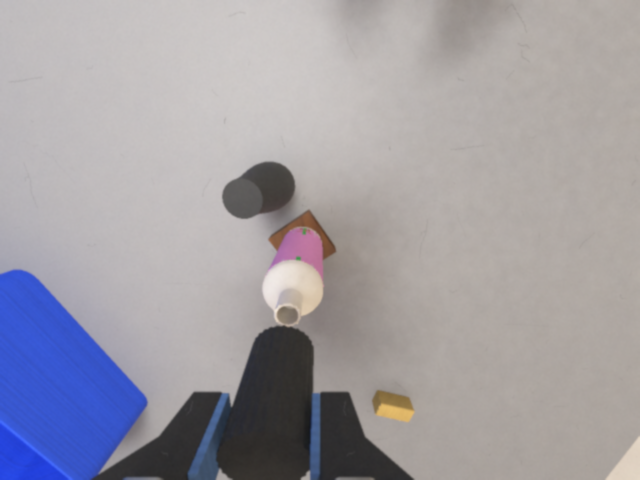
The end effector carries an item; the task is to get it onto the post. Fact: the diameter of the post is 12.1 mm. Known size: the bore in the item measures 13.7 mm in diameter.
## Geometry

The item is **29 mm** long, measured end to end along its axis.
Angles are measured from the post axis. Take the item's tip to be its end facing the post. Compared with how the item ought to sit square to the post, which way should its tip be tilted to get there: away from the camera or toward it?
Away from the camera
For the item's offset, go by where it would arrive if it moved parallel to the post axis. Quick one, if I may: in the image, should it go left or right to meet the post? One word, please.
left
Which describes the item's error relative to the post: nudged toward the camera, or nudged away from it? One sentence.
It's nudged toward the camera.
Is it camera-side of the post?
Yes.
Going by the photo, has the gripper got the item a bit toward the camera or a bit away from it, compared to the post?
A bit toward the camera, 9.3 mm.
